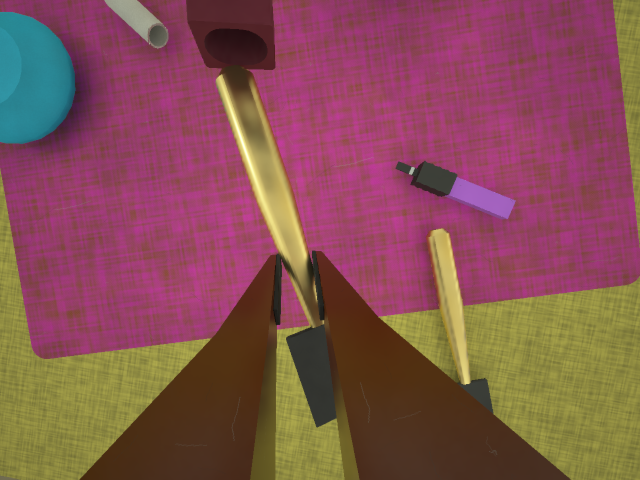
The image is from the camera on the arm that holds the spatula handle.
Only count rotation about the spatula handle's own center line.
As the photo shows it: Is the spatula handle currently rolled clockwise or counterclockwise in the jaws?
clockwise
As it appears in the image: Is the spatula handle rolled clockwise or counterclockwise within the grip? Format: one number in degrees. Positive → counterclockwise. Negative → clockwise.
-6
